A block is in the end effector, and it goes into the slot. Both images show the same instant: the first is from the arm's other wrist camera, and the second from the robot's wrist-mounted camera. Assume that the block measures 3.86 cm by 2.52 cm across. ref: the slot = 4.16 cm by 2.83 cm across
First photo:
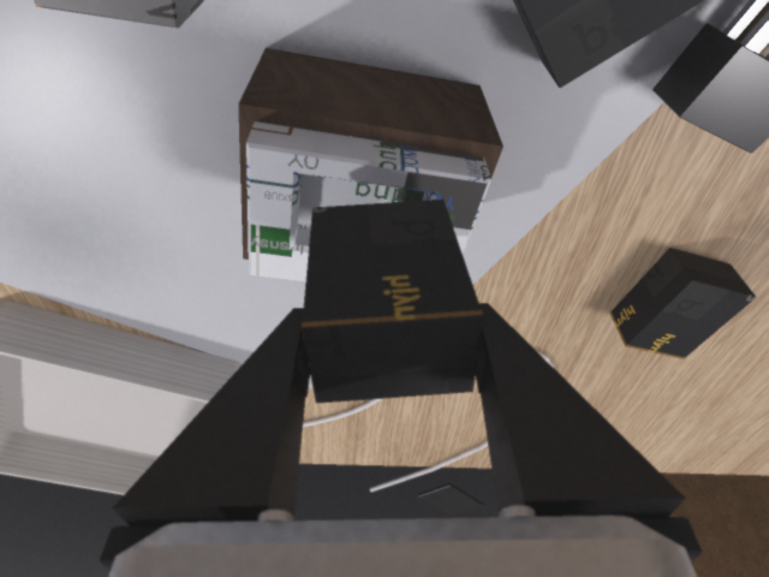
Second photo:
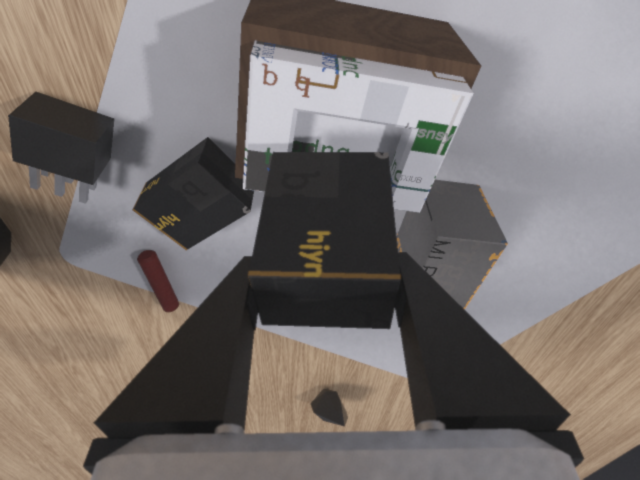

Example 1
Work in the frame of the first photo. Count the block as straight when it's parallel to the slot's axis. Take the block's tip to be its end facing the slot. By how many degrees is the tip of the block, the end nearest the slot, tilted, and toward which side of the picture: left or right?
3° to the left
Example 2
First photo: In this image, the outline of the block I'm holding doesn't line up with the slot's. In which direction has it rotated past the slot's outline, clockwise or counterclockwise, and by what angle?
Counterclockwise, 12°.
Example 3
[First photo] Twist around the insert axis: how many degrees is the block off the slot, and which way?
12°, counterclockwise
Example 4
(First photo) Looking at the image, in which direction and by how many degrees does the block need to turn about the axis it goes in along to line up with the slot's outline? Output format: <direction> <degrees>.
clockwise 12
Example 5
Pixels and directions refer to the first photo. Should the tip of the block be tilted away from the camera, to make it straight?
No
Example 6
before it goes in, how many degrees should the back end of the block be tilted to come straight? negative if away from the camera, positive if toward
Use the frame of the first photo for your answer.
-5°
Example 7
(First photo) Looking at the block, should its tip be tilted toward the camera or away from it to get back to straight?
toward
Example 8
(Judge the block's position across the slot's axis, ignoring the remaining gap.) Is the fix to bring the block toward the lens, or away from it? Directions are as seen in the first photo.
Away from the lens, 2.5 mm.
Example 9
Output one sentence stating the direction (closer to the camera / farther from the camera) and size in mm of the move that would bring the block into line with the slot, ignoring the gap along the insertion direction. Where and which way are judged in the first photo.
Move it 2.5 mm farther from the camera.
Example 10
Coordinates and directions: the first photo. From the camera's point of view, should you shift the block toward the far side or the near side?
The far side
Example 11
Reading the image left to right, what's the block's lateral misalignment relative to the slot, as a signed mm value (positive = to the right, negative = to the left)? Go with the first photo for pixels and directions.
+6.5 mm
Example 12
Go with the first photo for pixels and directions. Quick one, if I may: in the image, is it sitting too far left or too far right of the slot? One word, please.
right
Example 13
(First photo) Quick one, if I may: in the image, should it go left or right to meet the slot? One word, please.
left
